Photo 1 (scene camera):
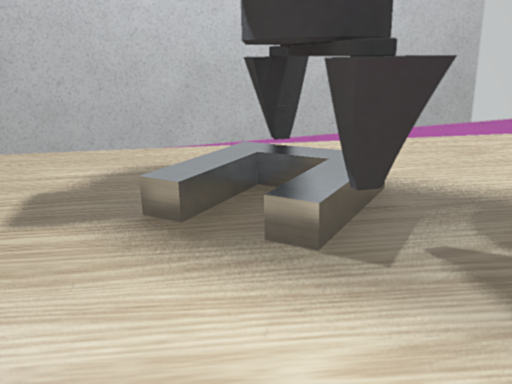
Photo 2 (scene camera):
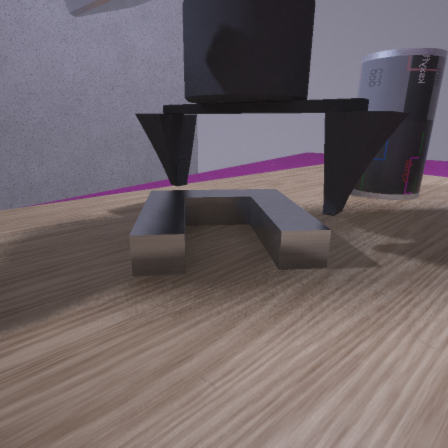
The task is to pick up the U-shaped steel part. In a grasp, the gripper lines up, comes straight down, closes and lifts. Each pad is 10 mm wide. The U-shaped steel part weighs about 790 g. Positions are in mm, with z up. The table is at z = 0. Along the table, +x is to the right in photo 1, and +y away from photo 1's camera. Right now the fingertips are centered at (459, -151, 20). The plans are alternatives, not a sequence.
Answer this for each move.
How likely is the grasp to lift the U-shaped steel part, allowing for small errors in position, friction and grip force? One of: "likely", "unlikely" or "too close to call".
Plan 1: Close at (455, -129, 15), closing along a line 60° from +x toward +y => too close to call
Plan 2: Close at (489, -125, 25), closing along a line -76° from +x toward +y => unlikely
